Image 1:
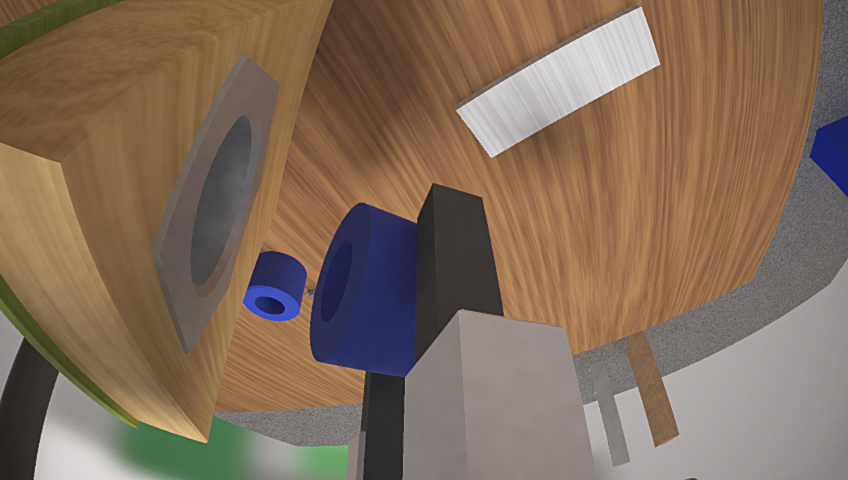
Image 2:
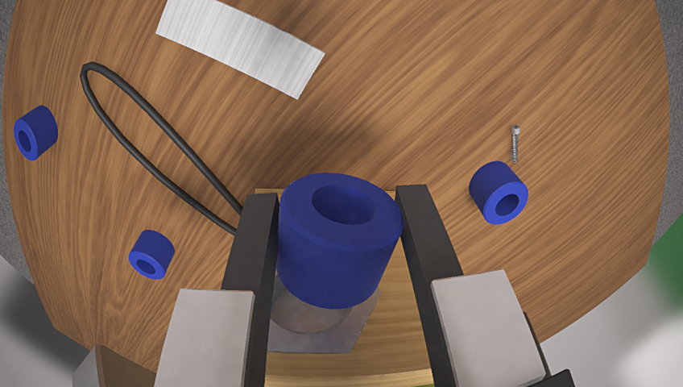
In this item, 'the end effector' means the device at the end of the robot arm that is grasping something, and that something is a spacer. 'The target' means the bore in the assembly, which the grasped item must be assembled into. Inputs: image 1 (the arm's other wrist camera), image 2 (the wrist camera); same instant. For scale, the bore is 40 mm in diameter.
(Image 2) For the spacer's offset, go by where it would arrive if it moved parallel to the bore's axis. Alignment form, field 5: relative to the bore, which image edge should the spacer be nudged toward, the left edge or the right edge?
Left edge
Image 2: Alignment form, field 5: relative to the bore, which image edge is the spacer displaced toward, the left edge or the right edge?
Right edge
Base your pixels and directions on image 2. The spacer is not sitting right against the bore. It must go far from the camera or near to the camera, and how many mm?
Far from the camera, by 6.3 mm.
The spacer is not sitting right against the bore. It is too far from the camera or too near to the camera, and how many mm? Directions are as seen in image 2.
Too near to the camera, by 6.3 mm.
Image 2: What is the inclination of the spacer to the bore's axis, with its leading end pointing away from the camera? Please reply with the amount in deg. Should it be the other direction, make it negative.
-3
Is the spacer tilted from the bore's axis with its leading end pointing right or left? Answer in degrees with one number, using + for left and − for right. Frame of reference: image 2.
8
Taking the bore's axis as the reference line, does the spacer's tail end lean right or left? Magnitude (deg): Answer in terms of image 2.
8° right
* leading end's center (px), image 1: (335, 280)
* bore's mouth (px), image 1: (229, 203)
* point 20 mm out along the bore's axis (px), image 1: (309, 227)
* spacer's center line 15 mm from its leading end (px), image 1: (389, 296)
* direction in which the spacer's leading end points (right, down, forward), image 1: [-0.84, -0.31, -0.45]
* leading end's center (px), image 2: (329, 264)
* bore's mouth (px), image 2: (308, 292)
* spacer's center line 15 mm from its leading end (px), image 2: (336, 235)
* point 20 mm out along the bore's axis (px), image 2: (306, 266)
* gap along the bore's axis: 0.0292 m
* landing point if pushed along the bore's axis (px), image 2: (327, 303)
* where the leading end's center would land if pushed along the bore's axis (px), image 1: (219, 248)
